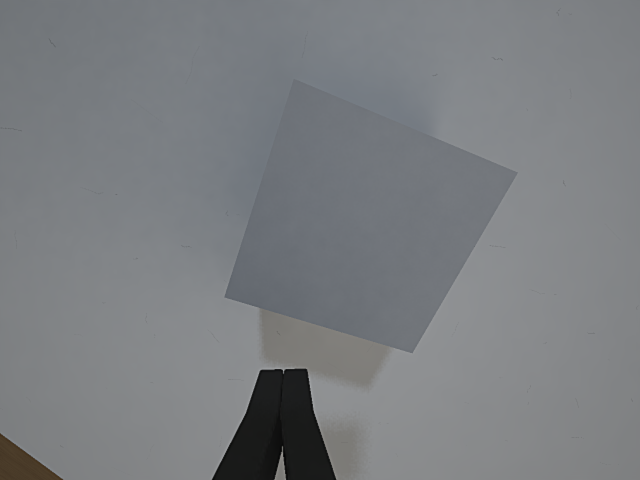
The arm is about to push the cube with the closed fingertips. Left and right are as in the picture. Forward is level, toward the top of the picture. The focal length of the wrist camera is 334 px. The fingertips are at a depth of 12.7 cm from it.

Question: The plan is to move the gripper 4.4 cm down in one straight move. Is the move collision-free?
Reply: Yes

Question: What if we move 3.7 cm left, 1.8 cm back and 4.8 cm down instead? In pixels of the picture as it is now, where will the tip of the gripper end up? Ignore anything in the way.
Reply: (221, 348)

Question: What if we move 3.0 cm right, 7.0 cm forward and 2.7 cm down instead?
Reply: (360, 191)

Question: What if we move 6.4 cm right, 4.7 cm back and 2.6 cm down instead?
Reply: (416, 418)
